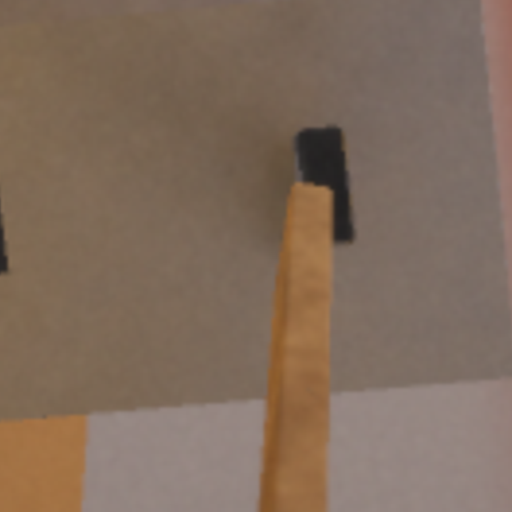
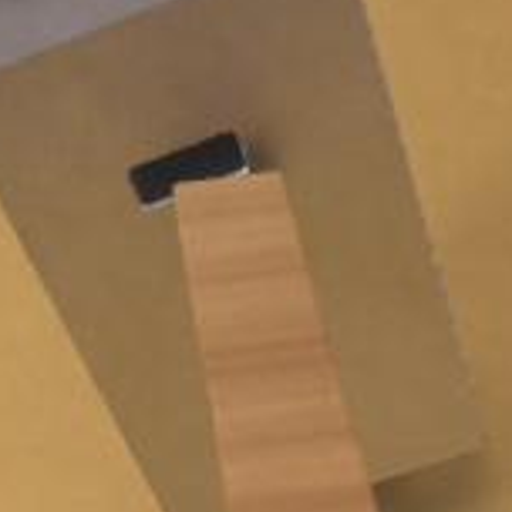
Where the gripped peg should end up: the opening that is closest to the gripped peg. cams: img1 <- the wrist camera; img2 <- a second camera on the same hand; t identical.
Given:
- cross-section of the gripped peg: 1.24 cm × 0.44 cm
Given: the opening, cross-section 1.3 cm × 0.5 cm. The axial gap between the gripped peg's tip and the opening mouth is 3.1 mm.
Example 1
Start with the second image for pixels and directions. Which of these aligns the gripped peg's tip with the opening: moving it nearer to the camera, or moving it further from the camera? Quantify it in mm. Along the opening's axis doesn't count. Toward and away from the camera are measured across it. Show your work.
The second image: tip at (227, 192), opening at (187, 170)
The first image: tip at (303, 236), opening at (324, 187)
Let g be the gap along the axis, d the offset away from the second image's camera, and s the offset to the right in the second image
s ≈ 4.1 mm
In the second image it looks 3.0 mm out along the axis: 0.47 g + 0.88 d - 0.02 s = 3.0
In the first image it looks -2.2 mm across the axis (right is positive): -1.0 d - 0.08 s = -2.2
Solving: g = 3.1 mm, d = 1.9 mm
Final answer: nearer, 1.9 mm
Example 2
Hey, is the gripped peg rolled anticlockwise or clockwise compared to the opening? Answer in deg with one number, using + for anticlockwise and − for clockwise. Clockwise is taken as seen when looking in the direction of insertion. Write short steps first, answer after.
Across its tip, its midline runs from (178, 198) to (276, 186)
Matched to the opening, that would run from (181, 210) to (274, 174)
So it's rolled about 15° clockwise
Final answer: -15
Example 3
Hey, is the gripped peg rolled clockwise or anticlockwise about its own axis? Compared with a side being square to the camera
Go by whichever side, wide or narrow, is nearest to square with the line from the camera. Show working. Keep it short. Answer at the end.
Across its tip, its midline runs from (178, 198) to (276, 186)
Square to the camera, that would run from (179, 204) to (276, 180)
So it's rolled about 8° clockwise
Final answer: clockwise
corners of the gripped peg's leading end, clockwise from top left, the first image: (296, 184), (327, 189), (310, 286), (280, 281)
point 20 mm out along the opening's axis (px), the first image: (324, 287)
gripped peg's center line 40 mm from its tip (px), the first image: (291, 491)
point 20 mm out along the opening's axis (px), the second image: (202, 264)
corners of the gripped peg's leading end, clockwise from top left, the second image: (177, 185), (276, 173), (277, 199), (180, 211)
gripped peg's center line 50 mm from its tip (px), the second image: (292, 471)
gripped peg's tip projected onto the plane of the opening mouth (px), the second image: (225, 179)
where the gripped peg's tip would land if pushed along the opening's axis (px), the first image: (304, 221)
